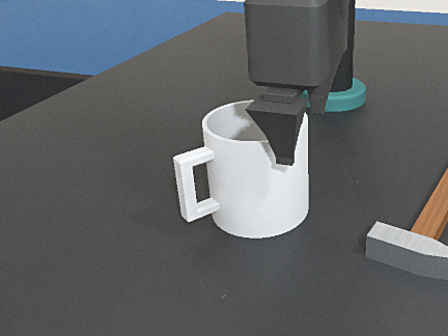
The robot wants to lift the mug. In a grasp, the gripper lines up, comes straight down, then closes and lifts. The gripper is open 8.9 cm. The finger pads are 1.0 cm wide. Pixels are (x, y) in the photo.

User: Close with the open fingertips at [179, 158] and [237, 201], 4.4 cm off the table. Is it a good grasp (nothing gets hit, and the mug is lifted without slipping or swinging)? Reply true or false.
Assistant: true
